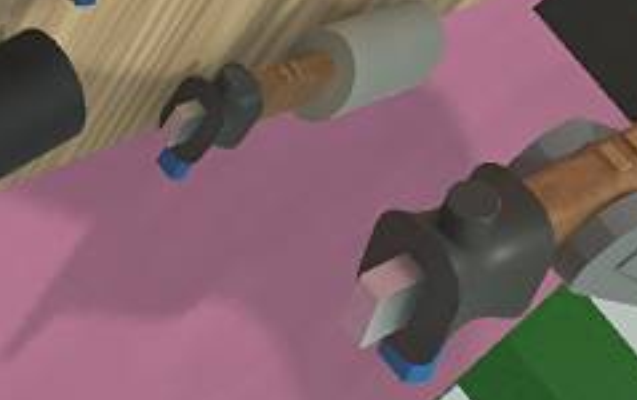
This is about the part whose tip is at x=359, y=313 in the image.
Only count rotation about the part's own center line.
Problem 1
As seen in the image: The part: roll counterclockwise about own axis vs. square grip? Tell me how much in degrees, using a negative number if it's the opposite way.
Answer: 5
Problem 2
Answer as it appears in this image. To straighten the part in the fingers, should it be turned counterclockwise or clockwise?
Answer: clockwise
